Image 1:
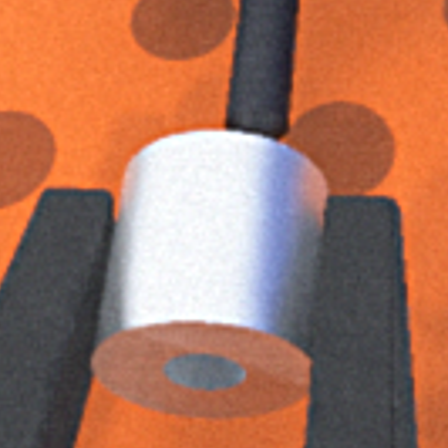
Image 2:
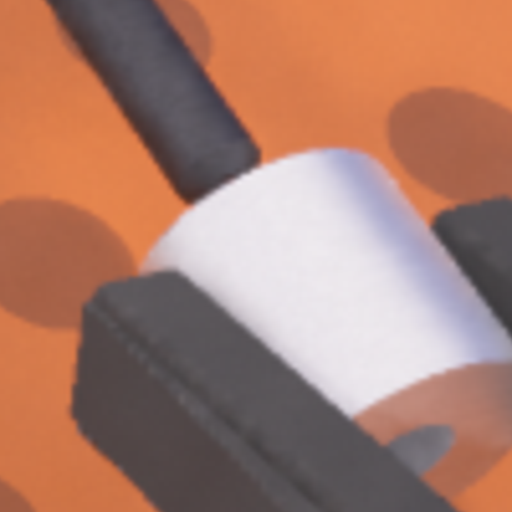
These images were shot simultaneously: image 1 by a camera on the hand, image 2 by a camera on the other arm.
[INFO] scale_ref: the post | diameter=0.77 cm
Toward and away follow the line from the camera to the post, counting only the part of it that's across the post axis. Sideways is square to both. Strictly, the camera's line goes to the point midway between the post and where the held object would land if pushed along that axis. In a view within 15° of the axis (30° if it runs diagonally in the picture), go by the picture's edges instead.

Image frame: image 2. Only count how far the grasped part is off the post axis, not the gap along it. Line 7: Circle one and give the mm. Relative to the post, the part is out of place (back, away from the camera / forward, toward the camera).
Forward, toward the camera, 3.0 mm
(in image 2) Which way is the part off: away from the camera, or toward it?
toward
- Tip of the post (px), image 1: [255, 139]
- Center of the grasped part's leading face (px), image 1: [226, 185]
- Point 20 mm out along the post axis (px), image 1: [238, 300]
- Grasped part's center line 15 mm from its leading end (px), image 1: [211, 312]
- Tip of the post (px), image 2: [230, 189]
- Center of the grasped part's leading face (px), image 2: [257, 246]
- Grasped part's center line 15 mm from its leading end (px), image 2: [358, 393]
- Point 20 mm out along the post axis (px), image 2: [360, 377]
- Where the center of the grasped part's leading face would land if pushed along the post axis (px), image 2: [211, 179]
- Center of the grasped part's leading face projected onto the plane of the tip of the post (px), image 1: [233, 130]
